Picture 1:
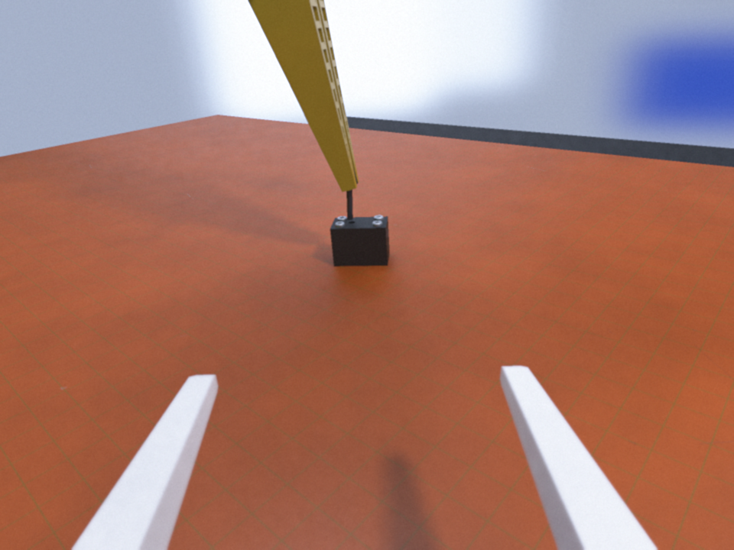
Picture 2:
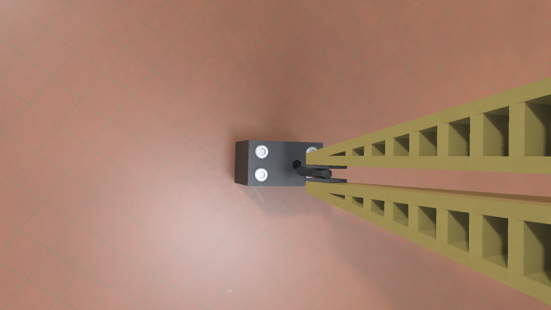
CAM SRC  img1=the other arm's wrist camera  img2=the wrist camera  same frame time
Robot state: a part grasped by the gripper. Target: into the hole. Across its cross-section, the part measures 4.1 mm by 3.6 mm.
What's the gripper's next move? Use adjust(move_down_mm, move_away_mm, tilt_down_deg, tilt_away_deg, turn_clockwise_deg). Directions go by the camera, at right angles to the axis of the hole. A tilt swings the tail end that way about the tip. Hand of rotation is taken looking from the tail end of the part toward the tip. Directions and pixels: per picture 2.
adjust(-2.5, -1.4, 0, 3, 1)
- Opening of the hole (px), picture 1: (351, 222)
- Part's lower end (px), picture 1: (350, 219)
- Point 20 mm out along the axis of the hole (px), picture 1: (349, 191)
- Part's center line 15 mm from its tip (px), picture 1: (349, 196)
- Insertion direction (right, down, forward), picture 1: [0.07, 0.89, 0.45]
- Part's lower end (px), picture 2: (300, 171)
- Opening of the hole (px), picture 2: (297, 164)
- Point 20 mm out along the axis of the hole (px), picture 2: (314, 165)
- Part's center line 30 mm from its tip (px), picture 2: (325, 173)
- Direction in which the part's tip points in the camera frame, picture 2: [-0.26, 0.01, 0.97]
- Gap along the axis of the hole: 1.2 mm
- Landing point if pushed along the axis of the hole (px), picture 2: (299, 170)
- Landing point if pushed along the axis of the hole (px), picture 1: (350, 220)
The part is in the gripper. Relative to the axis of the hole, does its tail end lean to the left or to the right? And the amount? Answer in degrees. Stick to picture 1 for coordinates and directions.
Right, 3°
